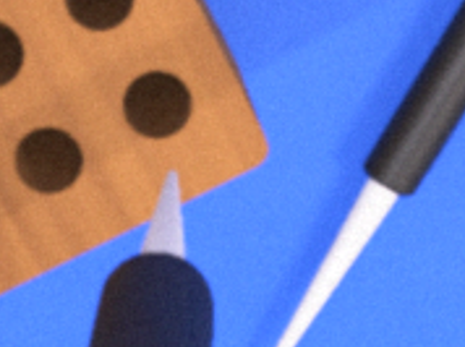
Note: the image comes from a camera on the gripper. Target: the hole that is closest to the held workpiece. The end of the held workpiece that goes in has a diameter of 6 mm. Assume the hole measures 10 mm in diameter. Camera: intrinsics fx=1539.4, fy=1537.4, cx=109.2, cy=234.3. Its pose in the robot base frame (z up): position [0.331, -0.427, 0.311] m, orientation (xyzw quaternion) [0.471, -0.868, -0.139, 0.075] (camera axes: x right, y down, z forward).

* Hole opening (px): (157, 105)
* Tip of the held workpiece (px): (172, 175)
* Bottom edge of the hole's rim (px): (157, 139)
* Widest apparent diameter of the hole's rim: 70 px
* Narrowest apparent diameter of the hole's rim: 68 px
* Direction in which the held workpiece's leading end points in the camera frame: [0.07, -0.28, 0.96]
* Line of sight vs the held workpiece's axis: 14°
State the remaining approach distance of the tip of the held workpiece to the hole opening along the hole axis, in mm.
Hard to tell when looking along the axis: about 17 to 40 mm. A look from the side would settle it.
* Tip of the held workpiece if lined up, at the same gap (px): (165, 166)
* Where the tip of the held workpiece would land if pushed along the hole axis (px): (163, 112)
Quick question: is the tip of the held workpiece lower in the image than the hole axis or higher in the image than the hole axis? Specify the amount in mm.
1.1 mm lower
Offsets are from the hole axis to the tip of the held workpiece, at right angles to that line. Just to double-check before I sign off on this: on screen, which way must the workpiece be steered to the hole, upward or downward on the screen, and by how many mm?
Upward, 1.1 mm
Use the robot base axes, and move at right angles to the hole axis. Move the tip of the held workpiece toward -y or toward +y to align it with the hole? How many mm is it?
0.1 mm +y
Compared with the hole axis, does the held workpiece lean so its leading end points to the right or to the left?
Right
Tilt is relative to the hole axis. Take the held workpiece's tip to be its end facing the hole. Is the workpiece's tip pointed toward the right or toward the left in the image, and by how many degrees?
Toward the right, 4°
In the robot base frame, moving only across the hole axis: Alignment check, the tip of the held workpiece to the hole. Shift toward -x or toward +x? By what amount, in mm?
1.4 mm +x
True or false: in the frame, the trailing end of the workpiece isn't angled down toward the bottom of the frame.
True
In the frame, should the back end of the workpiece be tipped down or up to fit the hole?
down
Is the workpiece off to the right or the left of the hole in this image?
The right
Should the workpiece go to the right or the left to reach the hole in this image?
The left
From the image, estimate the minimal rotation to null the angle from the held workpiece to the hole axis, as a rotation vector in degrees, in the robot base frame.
[2, -4, 0]
